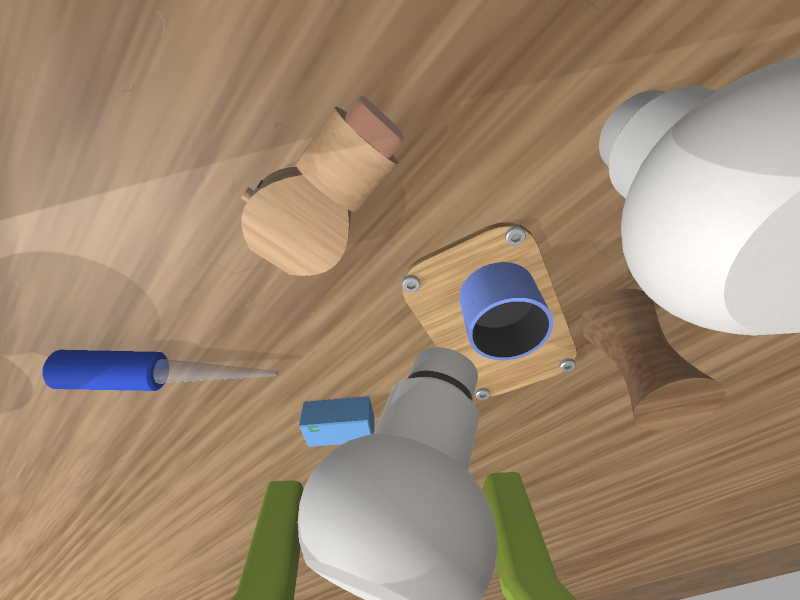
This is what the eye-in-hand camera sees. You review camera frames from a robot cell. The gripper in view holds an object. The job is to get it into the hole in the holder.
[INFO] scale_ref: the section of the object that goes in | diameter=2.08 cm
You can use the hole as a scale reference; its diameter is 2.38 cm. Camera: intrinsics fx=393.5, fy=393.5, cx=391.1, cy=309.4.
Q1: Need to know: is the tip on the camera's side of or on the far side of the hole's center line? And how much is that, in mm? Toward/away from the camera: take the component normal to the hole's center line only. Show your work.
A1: Tip at [446, 367], hole at [510, 331]
Gap along the axis ≈ 4.2 mm
Pushed straight in, it lands at [445, 358]
Its miss has a component of 11.8 px away from the camera
Scale that way ≈ 2.18 px/mm
Offset = 11.8 / 2.18 = 5.4 mm
Answer: 5.4 mm to the far side
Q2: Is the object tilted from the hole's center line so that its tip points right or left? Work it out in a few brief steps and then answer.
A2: Tip at [446, 367]
50 mm back along its center line: [394, 528]
If it were straight, that would be at [472, 532]
The difference has a component of 78.1 px left
At about 4.19 px/mm, that's 78.1 / 4.19 = 18.6 mm
Its tail end leans asin(18.6 / 50) = 22° that way, so its tip points right
Answer: Right
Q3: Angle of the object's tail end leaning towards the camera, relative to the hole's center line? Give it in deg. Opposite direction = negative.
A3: -1
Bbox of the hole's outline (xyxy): [472, 301, 548, 357]
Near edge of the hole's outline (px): [505, 302]
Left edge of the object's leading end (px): [418, 365]
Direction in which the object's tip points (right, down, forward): [0.34, -0.69, 0.64]
